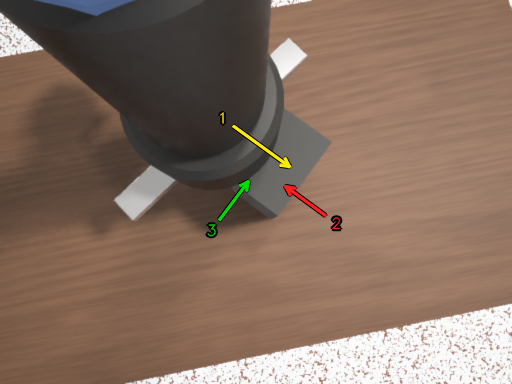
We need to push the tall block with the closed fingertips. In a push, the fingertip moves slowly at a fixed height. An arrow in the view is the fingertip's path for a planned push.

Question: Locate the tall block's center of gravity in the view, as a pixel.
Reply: (274, 171)
